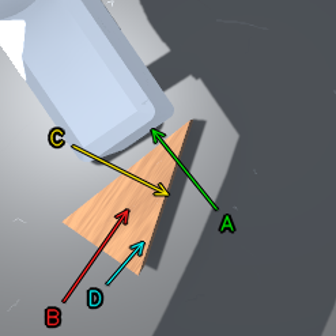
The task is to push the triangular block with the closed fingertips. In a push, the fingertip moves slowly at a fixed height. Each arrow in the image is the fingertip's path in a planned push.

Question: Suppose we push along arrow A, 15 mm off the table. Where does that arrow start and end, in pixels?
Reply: From (216, 209) to (152, 130)

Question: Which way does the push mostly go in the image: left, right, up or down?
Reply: up

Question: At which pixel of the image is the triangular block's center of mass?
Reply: (133, 202)

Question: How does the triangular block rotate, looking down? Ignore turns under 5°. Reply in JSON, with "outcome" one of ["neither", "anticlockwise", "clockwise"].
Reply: {"outcome": "anticlockwise"}
